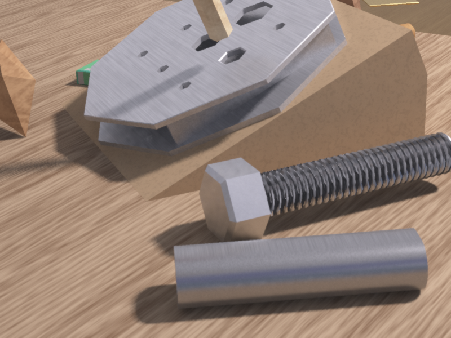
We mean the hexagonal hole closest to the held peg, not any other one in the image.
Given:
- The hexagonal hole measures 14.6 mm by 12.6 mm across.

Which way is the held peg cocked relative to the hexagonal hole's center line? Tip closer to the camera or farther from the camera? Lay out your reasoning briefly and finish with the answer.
If it were straight, the held peg would be seen about 67° from end-on
It's seen about 62° from end-on
Its back end leans 67 - 62 = 5° closer to the camera, so its tip points farther from the camera
Final answer: Farther
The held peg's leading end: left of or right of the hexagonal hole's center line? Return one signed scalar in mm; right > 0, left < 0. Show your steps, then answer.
Tip at (221, 34), hexagonal hole at (232, 55)
Gap along the axis ≈ 11.0 mm
Pushed straight in, it lands at (230, 52)
Its miss has a component of 0.8 px left
Scale that way ≈ 1.96 px/mm
Offset = 0.8 / 1.96 = 0.4 mm
Final answer: -0.4
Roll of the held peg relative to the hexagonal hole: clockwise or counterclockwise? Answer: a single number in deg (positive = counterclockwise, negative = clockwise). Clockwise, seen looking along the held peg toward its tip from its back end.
10
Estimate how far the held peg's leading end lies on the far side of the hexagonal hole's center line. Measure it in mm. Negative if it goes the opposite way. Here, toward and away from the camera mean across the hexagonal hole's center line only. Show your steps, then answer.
Tip at (221, 34), hexagonal hole at (232, 55)
Gap along the axis ≈ 11.0 mm
Pushed straight in, it lands at (230, 52)
Its miss has a component of 3.9 px farther from the camera
Scale that way ≈ 0.8 px/mm
Offset = 3.9 / 0.8 = 4.9 mm
Final answer: 4.9
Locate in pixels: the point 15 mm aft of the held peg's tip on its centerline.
(210, 10)
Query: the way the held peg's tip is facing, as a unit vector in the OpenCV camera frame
[0.36, 0.73, 0.58]
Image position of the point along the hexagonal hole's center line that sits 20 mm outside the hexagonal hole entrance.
(216, 22)
